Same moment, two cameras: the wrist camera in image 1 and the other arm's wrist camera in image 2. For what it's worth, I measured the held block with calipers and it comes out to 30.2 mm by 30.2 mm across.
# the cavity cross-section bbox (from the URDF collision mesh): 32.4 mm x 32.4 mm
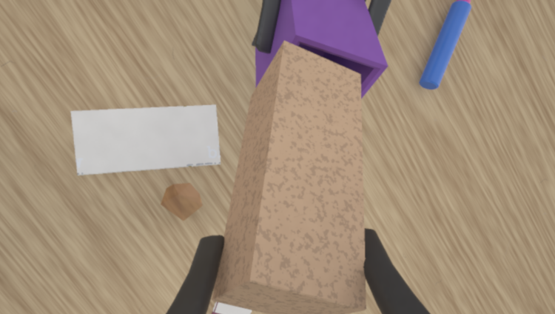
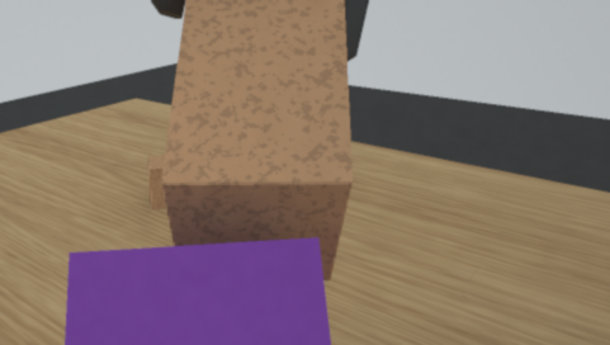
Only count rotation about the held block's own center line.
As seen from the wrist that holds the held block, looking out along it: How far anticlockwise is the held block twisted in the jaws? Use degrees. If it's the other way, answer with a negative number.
-28
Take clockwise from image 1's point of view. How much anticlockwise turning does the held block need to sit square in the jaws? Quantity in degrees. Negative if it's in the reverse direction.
28
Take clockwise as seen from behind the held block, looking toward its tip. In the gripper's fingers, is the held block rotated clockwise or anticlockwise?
clockwise
